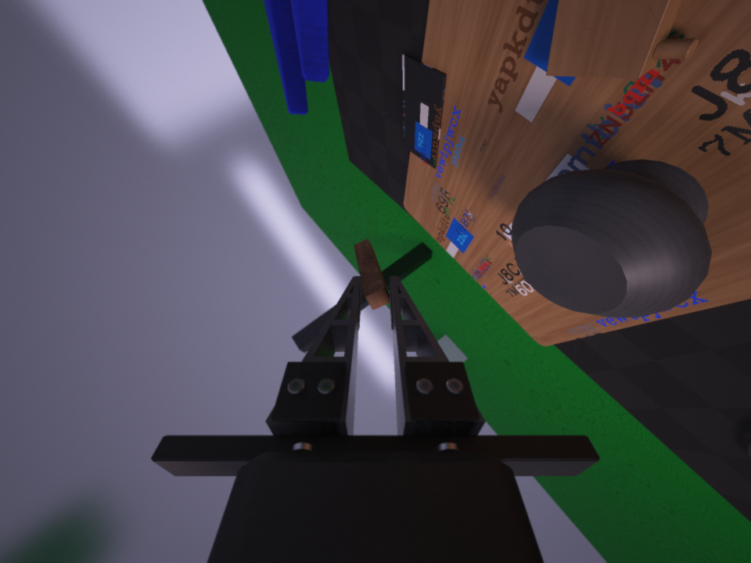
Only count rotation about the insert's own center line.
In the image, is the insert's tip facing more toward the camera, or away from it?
away
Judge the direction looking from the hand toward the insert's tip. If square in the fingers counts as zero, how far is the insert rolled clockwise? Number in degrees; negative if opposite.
-23
